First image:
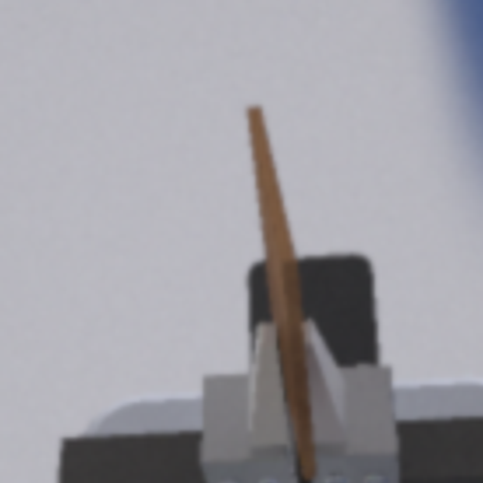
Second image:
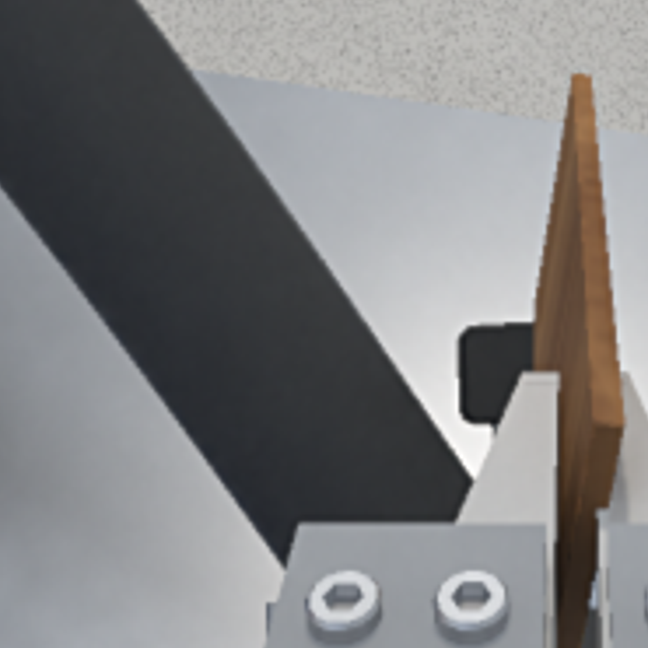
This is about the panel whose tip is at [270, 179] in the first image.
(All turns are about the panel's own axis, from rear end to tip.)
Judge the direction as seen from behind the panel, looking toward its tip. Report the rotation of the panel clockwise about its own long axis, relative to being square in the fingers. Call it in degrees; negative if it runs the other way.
+9
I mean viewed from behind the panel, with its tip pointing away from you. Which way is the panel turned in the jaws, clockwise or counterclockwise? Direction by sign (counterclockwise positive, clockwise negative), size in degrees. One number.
-9
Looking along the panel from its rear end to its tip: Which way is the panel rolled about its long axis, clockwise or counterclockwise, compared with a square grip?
clockwise
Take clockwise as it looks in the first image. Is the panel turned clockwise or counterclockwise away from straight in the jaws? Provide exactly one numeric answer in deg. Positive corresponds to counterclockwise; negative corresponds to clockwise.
+9
